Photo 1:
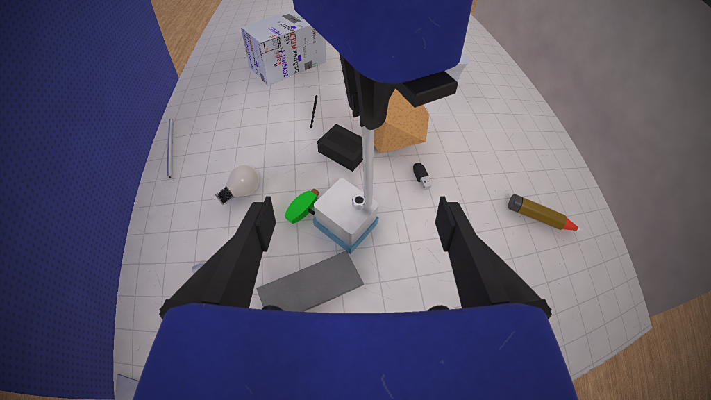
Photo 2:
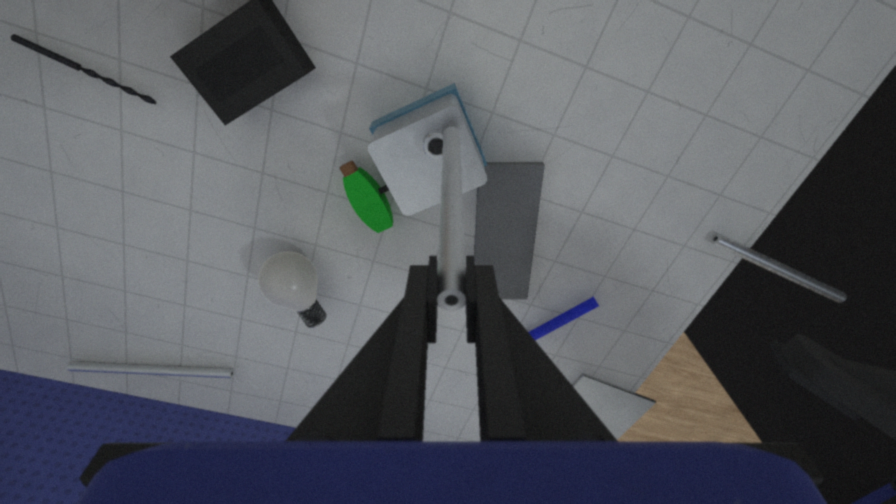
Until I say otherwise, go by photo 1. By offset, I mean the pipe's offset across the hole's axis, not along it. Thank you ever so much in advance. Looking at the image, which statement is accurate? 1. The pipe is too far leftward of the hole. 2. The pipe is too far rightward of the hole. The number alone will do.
2
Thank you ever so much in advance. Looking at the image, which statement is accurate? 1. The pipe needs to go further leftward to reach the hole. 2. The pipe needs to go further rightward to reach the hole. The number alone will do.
1
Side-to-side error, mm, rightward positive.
8 mm
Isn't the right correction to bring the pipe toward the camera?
No
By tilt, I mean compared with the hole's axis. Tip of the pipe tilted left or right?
Right
